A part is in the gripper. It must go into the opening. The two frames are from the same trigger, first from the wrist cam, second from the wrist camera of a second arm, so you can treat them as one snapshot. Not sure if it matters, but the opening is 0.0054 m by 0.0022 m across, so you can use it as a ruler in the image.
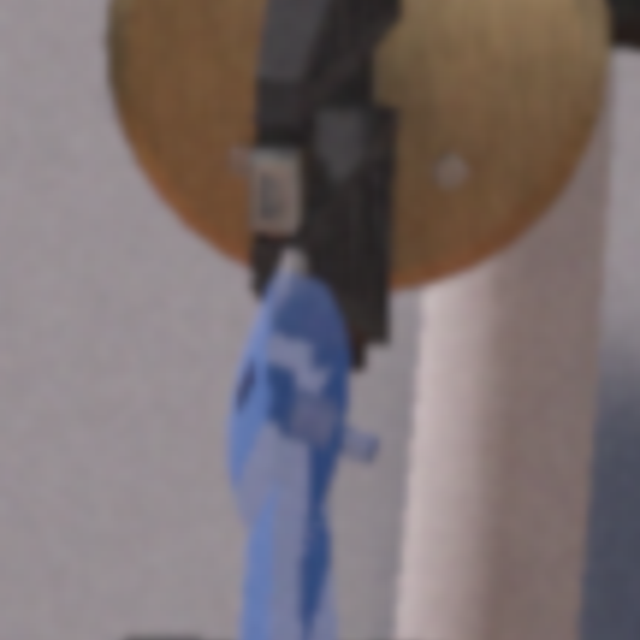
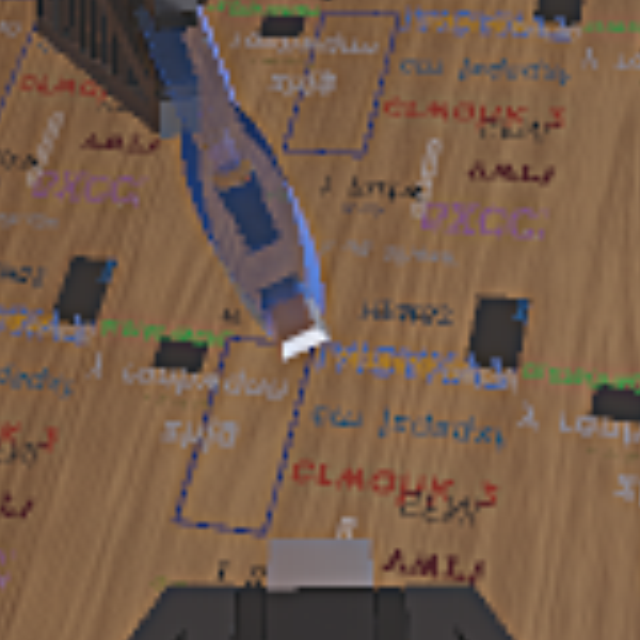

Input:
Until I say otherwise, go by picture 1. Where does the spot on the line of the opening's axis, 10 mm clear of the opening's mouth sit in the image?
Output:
(257,218)

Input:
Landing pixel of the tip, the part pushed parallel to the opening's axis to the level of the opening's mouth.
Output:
(316,212)

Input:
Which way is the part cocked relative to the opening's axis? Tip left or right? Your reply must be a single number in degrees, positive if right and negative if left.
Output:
-6

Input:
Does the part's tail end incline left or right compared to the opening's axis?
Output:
right

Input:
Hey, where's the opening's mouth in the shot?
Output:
(270,196)

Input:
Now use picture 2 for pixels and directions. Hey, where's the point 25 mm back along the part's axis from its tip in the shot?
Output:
(240,188)

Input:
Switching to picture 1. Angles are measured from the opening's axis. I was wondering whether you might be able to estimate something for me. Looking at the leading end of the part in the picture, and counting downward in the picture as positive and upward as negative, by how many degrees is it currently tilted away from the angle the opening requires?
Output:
-15°

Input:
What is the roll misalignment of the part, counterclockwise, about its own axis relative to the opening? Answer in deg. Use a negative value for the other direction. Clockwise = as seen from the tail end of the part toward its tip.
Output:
-21

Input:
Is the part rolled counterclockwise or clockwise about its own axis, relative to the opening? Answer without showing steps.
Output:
clockwise

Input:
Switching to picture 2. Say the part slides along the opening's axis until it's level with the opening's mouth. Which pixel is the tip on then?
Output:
(301,509)

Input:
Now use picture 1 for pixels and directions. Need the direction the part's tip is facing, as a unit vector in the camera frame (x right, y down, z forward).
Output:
[0.05, -0.39, 0.92]

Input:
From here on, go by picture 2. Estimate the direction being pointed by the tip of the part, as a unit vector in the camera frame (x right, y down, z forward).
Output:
[0.24, 0.47, -0.85]

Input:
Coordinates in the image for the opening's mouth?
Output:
(320,559)

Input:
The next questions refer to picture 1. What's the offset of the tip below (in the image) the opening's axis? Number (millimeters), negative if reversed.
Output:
1.5

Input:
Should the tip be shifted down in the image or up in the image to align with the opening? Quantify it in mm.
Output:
1.5 mm up

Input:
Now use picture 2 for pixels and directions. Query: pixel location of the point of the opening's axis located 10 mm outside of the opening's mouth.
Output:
(319,481)

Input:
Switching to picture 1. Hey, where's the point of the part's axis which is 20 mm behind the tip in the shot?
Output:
(288,391)

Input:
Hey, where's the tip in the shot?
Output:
(289,270)

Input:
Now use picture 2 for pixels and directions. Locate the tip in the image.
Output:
(302,342)
